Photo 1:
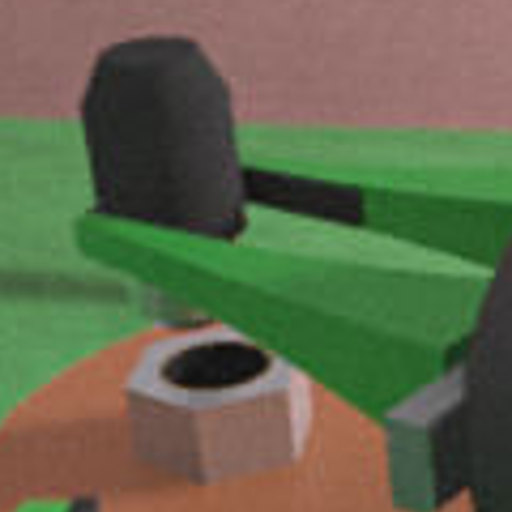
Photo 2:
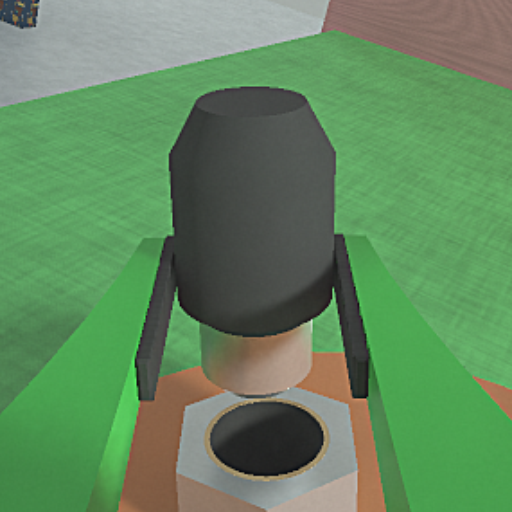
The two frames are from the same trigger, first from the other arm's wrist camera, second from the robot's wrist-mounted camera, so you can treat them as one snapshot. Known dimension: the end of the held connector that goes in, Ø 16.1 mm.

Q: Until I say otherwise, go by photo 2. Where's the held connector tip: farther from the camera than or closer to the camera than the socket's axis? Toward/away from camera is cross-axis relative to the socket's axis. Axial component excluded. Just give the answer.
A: farther
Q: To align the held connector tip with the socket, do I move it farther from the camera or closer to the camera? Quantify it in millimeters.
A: 3 mm closer
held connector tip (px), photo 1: [187, 315]
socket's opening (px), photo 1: [216, 365]
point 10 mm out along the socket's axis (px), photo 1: [208, 307]
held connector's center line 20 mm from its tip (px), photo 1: [169, 192]
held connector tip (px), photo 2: [256, 375]
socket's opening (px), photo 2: [266, 436]
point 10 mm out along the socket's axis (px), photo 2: [265, 380]
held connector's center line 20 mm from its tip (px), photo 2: [254, 252]
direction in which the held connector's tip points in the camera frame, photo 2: [0.01, 0.91, 0.41]
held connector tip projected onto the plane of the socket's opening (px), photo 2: [258, 421]
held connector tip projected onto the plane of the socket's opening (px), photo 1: [194, 363]
